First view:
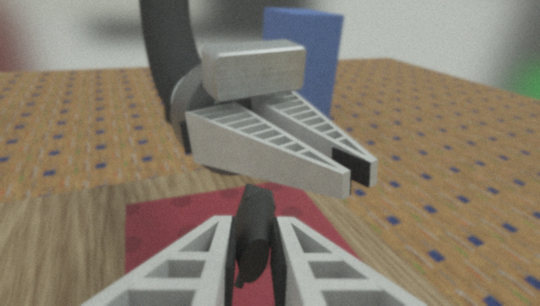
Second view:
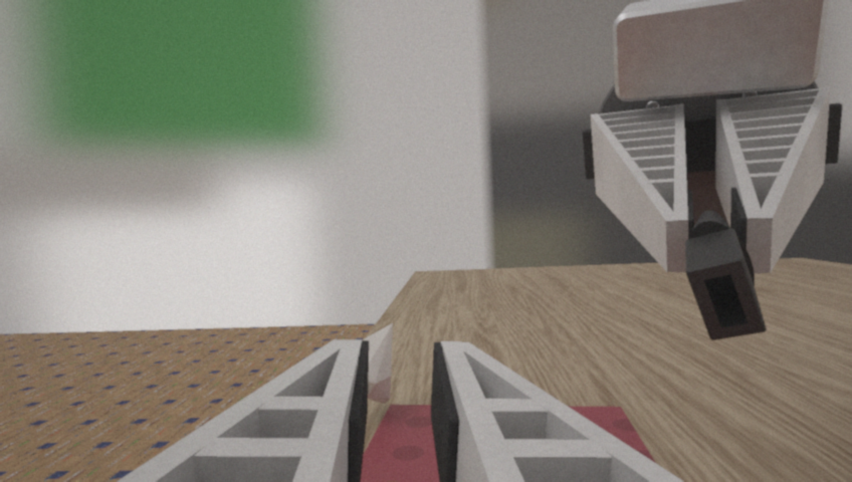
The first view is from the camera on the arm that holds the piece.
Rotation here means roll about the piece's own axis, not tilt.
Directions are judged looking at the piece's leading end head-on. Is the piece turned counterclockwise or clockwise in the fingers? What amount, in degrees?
Counterclockwise, 16°
